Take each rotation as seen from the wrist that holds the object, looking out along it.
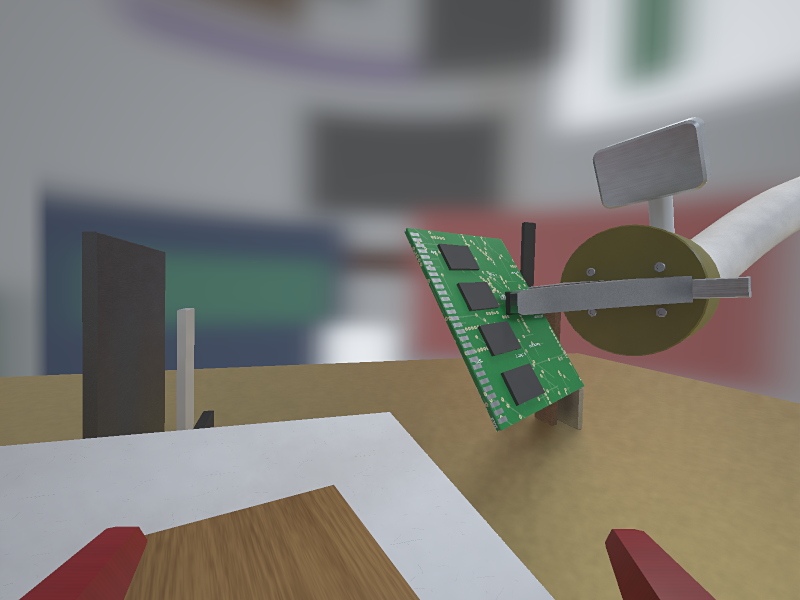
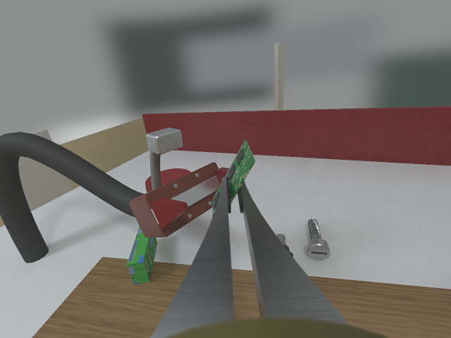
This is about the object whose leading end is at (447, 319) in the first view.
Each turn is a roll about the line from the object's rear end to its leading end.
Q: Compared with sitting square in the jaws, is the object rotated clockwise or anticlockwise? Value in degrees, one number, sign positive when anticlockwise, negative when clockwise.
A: -29
